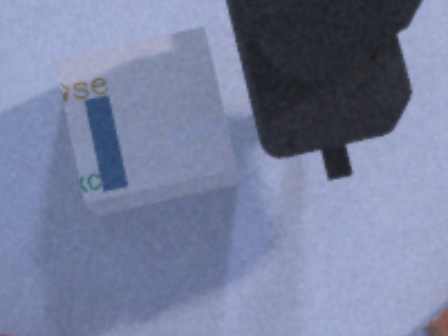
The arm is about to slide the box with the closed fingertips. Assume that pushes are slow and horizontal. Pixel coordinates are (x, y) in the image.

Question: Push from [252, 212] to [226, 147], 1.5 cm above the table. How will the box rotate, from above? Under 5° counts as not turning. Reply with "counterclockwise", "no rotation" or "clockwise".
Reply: counterclockwise
